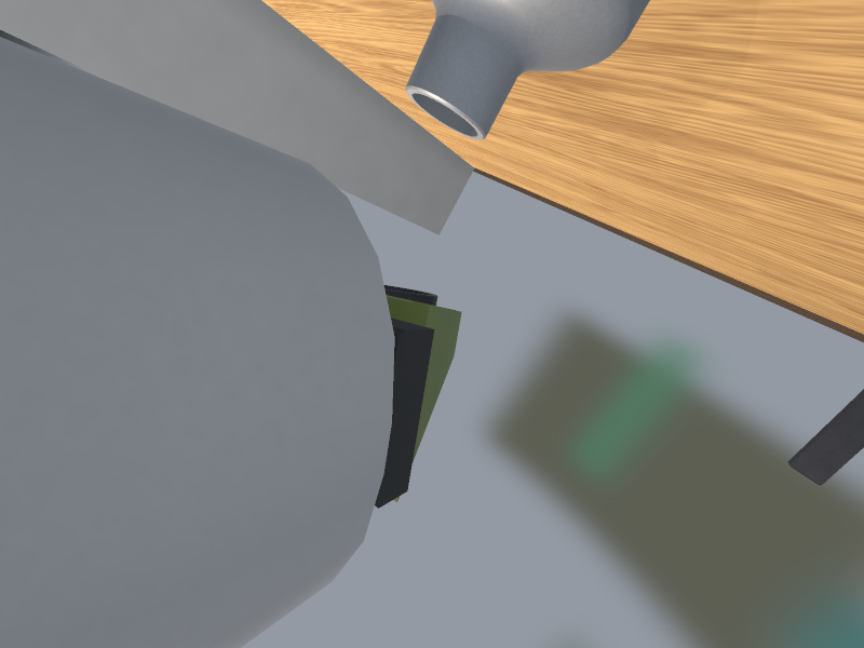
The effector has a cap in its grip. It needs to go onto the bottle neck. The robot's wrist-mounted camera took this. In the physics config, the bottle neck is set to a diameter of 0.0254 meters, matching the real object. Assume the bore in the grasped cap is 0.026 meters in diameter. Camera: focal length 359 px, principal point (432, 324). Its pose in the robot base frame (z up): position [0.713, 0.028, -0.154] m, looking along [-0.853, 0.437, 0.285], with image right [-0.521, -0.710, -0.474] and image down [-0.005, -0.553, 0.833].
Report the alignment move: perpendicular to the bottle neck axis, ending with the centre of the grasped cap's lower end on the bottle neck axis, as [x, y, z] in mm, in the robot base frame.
[0.8, 9.8, 0.0]

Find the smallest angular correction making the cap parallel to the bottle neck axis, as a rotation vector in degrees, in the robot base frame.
[-22, 2, 0]

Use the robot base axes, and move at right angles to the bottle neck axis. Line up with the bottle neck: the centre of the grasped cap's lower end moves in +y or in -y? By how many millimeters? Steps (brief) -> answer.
Move right ≈ -8.2 mm, along [-0.61, -0.79, 0.00]
Move away from the camera ≈ 5.4 mm, along [-0.79, 0.61, 0.00]
y: -8.2 × -0.79 + 5.4 × 0.61 = 9.8 mm
Answer: 9.8 mm +y

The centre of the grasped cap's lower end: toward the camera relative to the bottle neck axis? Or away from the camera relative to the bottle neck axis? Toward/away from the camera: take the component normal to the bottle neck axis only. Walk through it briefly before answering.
Leading end at (391, 287), bottle neck at (445, 116)
Gap along the axis ≈ 49.7 mm
Pushed straight on, it lands at (473, 128)
Its miss has a component of 4.3 px toward the camera
Scale that way ≈ 0.79 px/mm
Offset = 4.3 / 0.79 = 5.4 mm
Answer: Toward

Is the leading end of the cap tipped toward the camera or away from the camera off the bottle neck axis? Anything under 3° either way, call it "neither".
Away

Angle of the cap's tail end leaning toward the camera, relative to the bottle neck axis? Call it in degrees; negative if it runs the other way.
13

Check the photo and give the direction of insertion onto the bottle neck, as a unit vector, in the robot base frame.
[0.00, 0.00, -1.00]

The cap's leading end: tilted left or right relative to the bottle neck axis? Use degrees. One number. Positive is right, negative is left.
-18
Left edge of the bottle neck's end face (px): (406, 91)
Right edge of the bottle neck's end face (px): (482, 139)
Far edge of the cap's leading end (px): (393, 286)
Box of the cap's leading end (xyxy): [343, 280, 438, 295]
